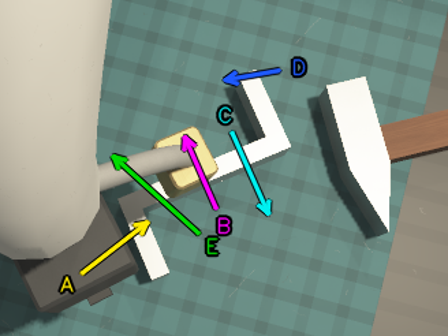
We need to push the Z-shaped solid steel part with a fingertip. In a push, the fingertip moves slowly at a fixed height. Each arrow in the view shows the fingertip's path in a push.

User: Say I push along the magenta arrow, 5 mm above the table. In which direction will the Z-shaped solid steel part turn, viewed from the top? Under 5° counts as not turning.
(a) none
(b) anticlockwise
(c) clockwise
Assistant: a
